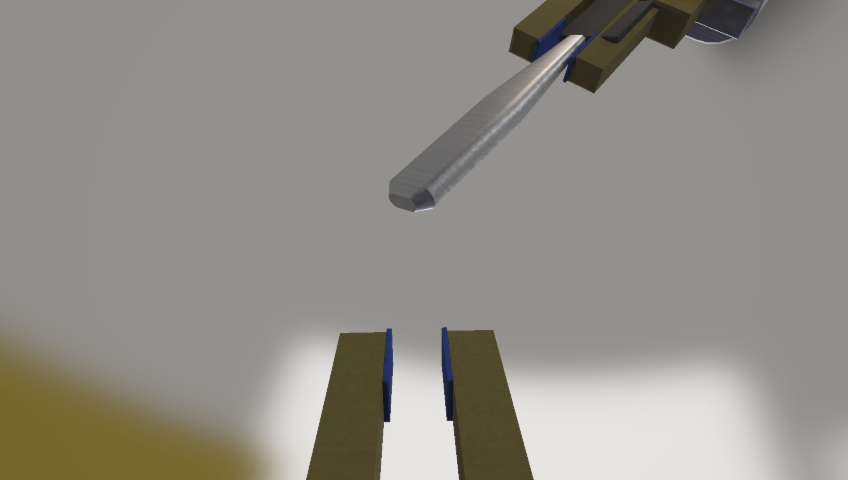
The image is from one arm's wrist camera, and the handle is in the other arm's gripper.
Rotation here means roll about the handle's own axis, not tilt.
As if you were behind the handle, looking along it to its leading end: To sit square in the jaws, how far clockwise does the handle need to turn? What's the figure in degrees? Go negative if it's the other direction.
-24

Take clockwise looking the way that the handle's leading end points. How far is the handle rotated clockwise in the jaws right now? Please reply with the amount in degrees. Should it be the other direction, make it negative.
24
